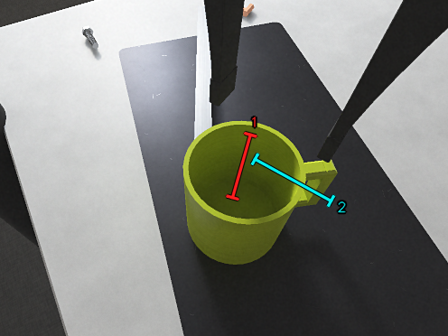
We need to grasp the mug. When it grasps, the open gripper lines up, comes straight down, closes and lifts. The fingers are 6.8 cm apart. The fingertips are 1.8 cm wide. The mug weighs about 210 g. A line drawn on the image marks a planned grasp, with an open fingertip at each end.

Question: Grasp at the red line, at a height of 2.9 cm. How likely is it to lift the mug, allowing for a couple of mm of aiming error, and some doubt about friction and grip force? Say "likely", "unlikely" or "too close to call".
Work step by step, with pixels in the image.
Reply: Open fingertips: (232, 197) and (250, 134)
Way in: clear.
The fingers overlap it by 5.4 cm from their tips.
Width at the pads: 0.5 cm
Once gripped, the pads press on it about 10° from head-on.
Weight: about 210 g
Center of mass: (244, 199), 3.7 cm horizontally from the middle of where it's gripped
The pads can hold that.
Answer: likely
